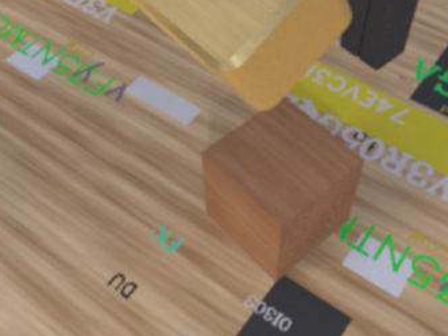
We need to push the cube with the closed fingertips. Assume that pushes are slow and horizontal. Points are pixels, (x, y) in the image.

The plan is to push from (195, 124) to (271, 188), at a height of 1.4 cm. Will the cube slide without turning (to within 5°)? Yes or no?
Yes
